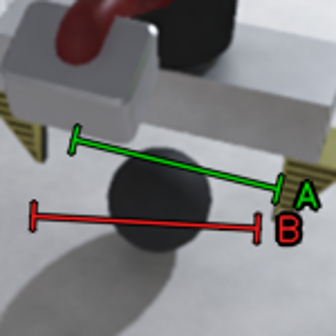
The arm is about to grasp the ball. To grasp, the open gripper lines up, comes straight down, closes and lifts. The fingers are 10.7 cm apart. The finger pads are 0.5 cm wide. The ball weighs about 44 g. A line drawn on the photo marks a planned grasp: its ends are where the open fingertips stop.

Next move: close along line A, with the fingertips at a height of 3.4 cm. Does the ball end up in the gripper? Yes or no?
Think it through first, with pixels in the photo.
Open fingertips: (74, 139) and (278, 189)
Way in: clear.
The fingers overlap it by 1.1 cm from their tips.
They meet a corner or a slope.
That's too steep for friction to hold.
Answer: No
